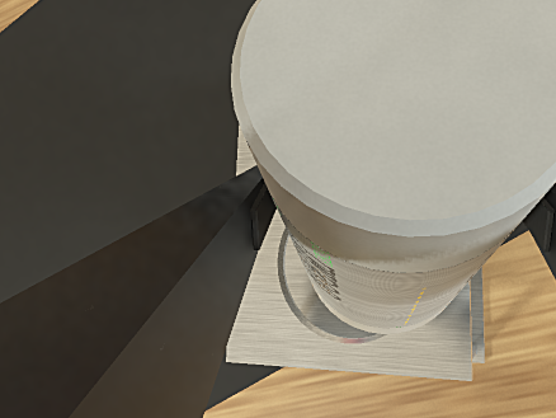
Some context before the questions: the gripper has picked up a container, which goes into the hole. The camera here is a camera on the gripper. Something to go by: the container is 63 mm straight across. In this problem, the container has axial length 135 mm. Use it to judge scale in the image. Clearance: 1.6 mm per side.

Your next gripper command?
Tilt the container's tail end 14° toward the bottom of the picture and 17° further from the camera, pivoting on its leading end. Shift the container 4 mm toward the bottom of the picture and 20 mm further from the camera. Then push it straight in.
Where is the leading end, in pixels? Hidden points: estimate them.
[384, 254]
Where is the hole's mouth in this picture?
[349, 260]
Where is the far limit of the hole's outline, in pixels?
[282, 252]
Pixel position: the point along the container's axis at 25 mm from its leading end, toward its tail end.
[387, 236]
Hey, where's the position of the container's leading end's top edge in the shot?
[391, 187]
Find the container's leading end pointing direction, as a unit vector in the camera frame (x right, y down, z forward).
[0.02, 0.39, 0.92]
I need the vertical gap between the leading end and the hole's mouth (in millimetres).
12
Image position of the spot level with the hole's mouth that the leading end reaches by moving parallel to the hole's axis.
[393, 255]
